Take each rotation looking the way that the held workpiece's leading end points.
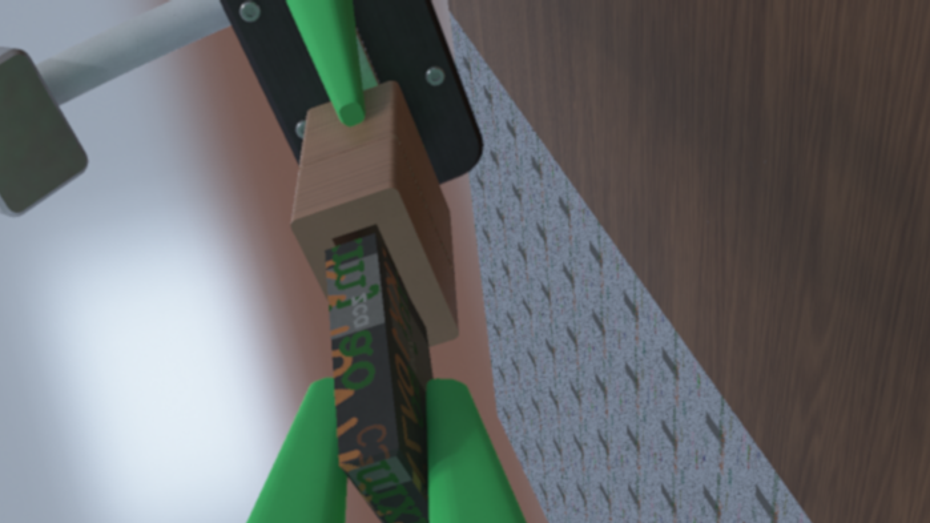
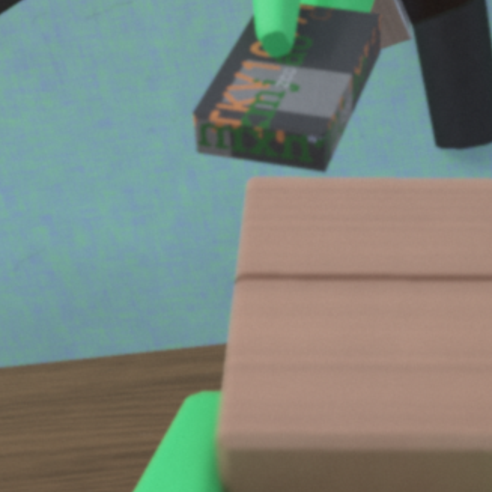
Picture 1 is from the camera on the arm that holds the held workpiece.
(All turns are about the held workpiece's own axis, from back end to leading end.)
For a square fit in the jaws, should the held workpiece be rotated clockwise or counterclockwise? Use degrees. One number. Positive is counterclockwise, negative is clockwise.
-21
